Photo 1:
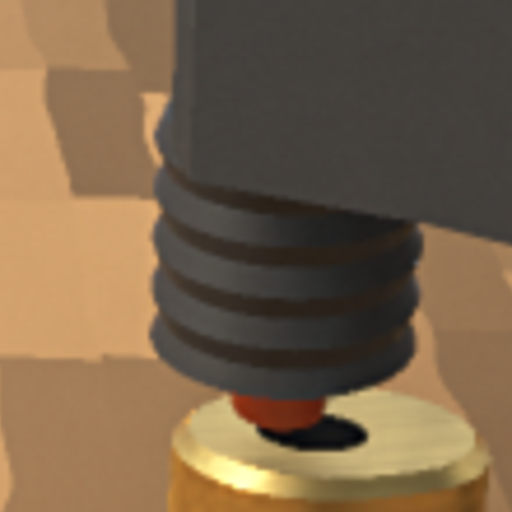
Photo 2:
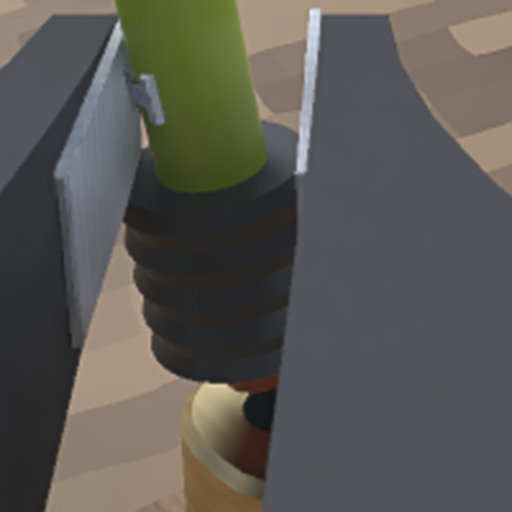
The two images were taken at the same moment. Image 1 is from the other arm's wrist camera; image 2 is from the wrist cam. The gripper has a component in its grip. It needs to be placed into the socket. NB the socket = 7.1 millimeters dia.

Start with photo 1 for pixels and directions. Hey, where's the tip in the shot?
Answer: [278, 407]
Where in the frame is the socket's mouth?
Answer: [312, 431]
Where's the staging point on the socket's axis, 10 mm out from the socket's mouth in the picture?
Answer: [322, 290]
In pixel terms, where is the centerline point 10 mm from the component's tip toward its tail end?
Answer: [285, 273]
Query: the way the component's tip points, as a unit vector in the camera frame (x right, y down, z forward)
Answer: [0.06, 0.88, 0.47]
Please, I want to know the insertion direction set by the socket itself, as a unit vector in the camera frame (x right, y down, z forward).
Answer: [0.01, 0.94, 0.34]
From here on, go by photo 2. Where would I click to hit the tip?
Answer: [258, 372]
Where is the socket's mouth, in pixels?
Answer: [284, 407]
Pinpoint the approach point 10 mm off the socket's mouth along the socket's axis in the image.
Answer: [281, 312]
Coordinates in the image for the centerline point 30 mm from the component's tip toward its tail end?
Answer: [191, 71]
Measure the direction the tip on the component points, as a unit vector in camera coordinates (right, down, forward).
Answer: [0.15, 0.89, 0.43]
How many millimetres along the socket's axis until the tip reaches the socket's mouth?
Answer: 2 mm
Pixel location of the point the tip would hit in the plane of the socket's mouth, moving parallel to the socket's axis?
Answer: [259, 393]
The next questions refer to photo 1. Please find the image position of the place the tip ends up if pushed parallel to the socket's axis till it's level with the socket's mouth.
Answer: [276, 439]
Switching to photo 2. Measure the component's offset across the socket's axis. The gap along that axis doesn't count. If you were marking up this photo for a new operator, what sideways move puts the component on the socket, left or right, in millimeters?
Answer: Right, 2 mm
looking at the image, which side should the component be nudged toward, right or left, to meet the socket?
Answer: right
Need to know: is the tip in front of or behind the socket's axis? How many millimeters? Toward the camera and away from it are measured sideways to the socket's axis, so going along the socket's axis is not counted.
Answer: behind, 2 mm
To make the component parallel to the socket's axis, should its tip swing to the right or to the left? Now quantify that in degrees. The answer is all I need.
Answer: left, 9 degrees
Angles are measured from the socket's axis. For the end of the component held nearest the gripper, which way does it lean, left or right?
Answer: left
